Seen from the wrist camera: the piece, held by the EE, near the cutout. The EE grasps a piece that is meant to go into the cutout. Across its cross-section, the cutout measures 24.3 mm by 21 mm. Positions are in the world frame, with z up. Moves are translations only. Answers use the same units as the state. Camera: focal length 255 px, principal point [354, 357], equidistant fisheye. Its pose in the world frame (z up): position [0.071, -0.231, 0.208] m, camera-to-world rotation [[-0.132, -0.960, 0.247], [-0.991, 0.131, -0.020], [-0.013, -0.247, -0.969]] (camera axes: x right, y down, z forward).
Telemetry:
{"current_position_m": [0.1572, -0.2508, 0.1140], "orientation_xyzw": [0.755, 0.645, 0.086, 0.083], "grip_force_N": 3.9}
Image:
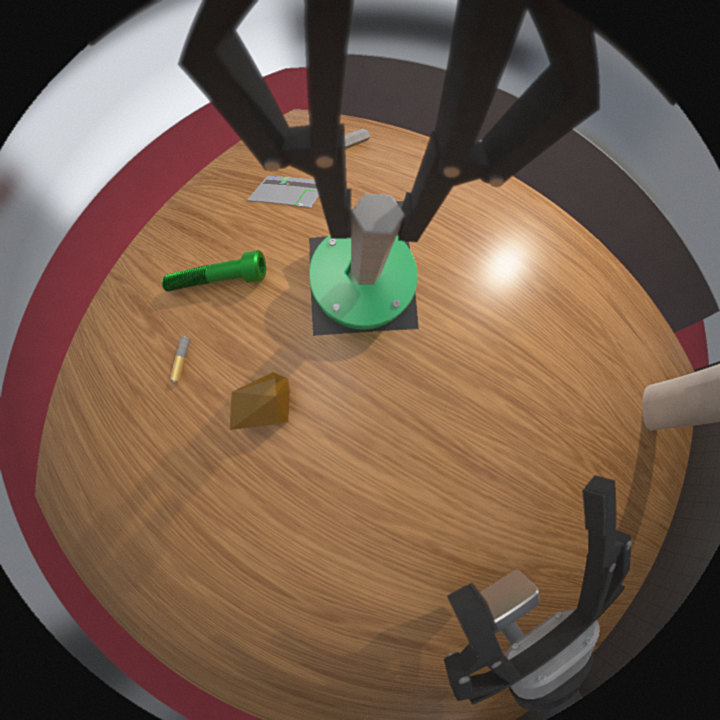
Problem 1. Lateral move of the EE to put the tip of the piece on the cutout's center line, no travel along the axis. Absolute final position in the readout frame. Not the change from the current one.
[0.1617, -0.2470, 0.1151]
